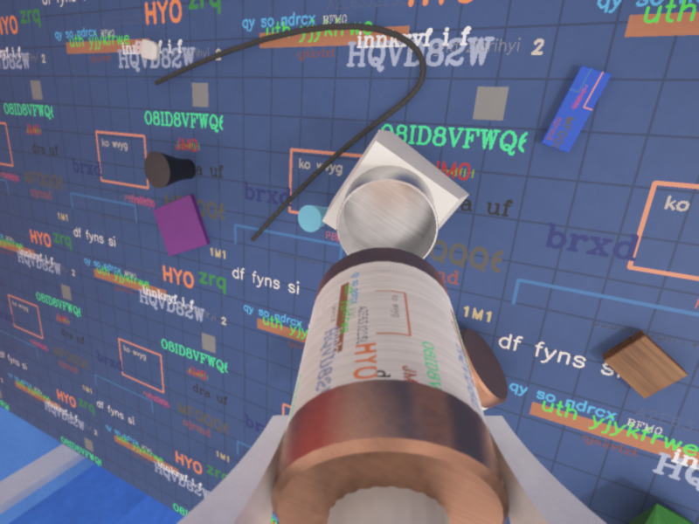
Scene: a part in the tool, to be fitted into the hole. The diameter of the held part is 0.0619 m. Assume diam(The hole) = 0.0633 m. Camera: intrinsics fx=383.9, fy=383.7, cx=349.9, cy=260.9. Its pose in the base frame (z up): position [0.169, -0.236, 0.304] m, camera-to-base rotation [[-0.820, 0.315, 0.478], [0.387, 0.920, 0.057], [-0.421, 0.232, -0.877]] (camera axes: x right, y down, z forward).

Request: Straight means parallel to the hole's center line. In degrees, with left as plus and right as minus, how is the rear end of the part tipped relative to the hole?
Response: -3.7°
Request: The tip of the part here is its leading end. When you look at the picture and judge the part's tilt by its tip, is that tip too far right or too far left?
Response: The tip is too far left.
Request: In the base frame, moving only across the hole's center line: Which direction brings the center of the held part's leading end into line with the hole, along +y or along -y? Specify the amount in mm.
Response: -y, 4.4 mm
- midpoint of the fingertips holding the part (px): x=385, y=421
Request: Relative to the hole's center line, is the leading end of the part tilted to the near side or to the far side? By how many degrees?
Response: near side, 1.8 deg
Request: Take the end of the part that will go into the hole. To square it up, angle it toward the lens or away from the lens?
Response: Away from the lens
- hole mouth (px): x=386, y=229
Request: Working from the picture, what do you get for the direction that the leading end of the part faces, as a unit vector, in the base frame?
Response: [0.21, -0.39, -0.90]
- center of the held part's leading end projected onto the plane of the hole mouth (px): x=386, y=236
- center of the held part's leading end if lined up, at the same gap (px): x=381, y=293
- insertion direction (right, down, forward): [0.12, -0.47, 0.88]
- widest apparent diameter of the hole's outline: 98 px
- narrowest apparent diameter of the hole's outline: 90 px
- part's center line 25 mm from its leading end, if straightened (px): x=378, y=336
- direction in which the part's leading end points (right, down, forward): [0.05, -0.50, 0.87]
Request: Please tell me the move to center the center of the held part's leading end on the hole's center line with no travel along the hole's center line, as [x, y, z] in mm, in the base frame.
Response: [-2.2, -4.4, 1.2]
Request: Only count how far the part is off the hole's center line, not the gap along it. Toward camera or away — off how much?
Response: 5.0 mm away from the camera.
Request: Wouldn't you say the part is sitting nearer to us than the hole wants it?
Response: No
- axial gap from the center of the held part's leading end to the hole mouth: 77.8 mm
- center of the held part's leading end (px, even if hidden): x=381, y=302
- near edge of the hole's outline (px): x=390, y=181
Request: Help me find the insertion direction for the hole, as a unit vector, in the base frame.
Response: [0.18, -0.33, -0.93]
